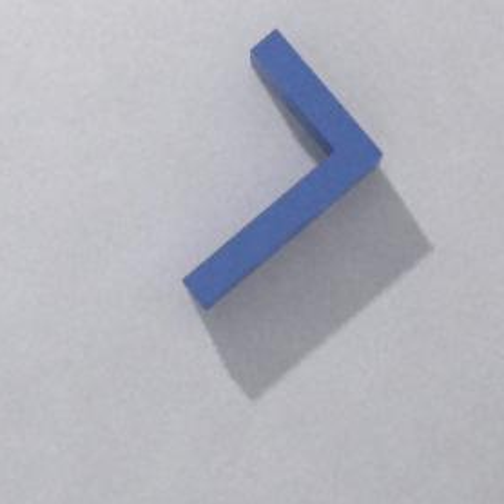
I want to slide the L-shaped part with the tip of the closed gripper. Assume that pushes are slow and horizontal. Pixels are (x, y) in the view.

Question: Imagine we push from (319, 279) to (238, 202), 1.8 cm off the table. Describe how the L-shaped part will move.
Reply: It slides, and turns clockwise by about 30° (seen from above).
